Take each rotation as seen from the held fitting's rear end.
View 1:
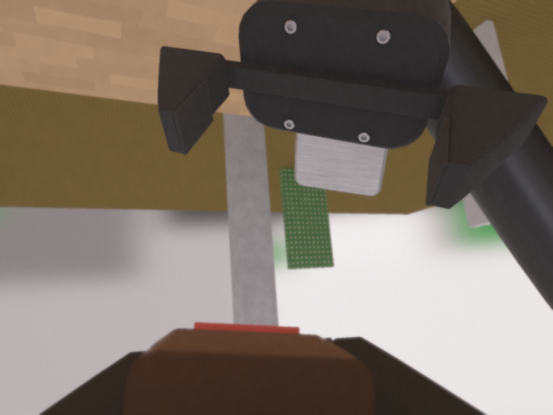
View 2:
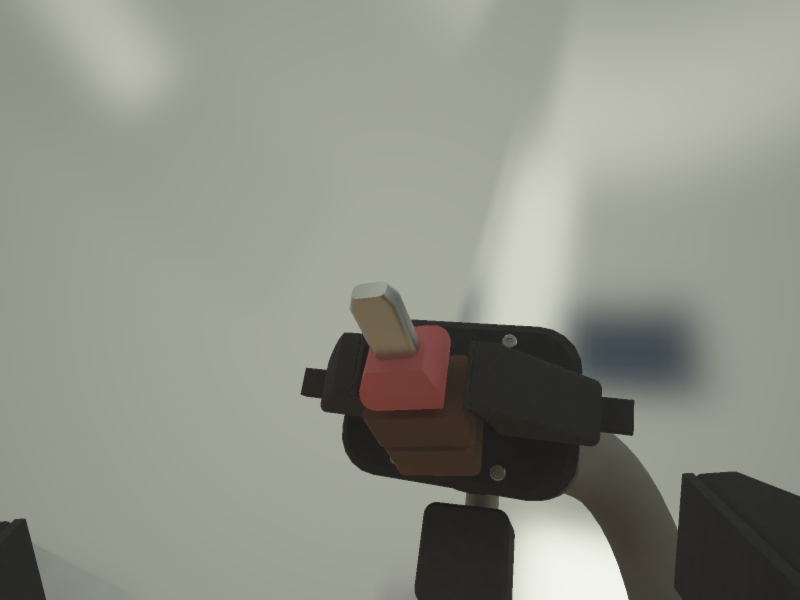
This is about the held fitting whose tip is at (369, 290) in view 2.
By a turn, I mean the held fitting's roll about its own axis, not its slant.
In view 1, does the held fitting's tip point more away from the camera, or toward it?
Away
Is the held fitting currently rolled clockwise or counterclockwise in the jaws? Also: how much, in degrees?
Clockwise, 6.8°
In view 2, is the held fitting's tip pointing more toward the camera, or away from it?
Toward
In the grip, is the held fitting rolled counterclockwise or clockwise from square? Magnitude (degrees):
Clockwise, 6.8°
